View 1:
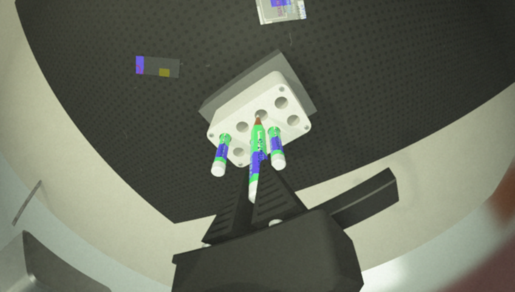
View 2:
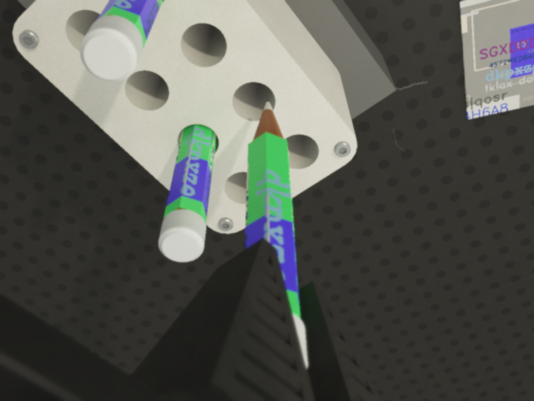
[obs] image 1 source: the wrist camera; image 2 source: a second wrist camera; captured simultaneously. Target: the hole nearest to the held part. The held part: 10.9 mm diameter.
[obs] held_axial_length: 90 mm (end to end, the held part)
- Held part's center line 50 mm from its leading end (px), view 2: (269, 213)
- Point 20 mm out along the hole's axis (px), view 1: (261, 126)
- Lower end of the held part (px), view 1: (257, 115)
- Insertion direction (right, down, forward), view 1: [-0.01, -0.59, 0.81]
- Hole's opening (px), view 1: (261, 115)
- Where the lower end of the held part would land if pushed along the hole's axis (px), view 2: (267, 90)
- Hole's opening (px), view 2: (253, 101)
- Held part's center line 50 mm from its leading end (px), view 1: (258, 150)

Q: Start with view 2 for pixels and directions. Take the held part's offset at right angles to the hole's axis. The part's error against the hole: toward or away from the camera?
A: Toward

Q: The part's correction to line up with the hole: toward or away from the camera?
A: Away

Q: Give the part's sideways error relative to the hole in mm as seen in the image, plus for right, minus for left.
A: +4 mm

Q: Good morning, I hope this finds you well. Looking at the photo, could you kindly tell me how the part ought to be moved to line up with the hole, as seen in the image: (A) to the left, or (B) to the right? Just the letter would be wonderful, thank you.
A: A
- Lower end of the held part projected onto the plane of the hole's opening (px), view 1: (257, 111)
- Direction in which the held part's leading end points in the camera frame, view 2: [-0.01, -0.59, 0.81]
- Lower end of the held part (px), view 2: (267, 103)

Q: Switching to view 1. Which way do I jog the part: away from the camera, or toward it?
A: away

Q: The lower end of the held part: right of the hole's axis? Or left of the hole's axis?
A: Left

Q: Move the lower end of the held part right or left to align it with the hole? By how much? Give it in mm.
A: Right, 3 mm
